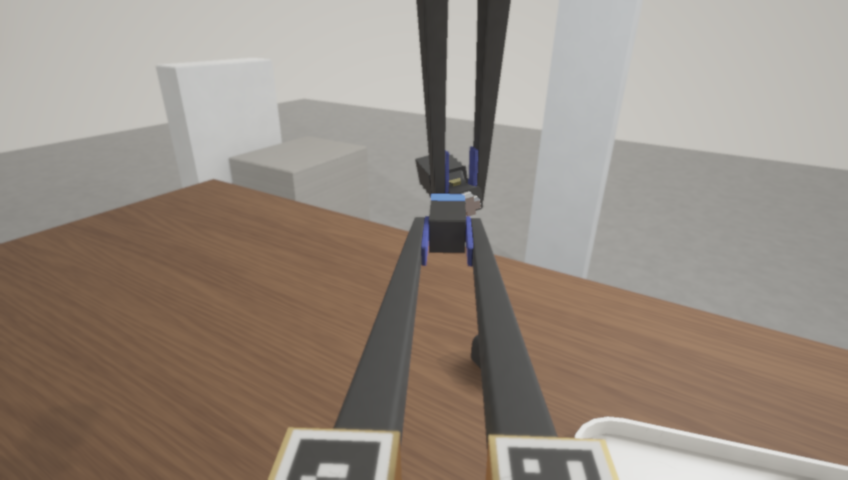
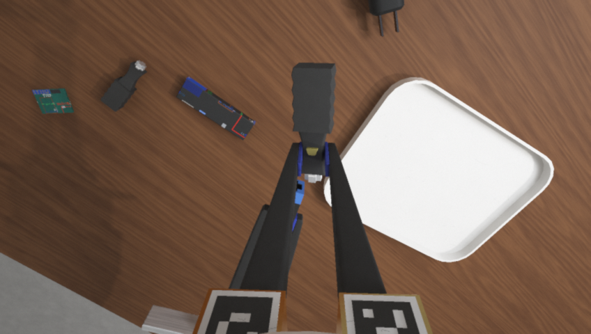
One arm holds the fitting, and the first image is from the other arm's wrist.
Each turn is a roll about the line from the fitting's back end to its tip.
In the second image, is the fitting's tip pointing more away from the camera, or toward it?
Away
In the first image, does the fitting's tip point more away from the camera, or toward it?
Toward
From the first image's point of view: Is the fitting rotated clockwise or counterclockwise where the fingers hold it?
Counterclockwise
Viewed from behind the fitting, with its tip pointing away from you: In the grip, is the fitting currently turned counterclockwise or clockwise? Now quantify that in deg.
10° clockwise
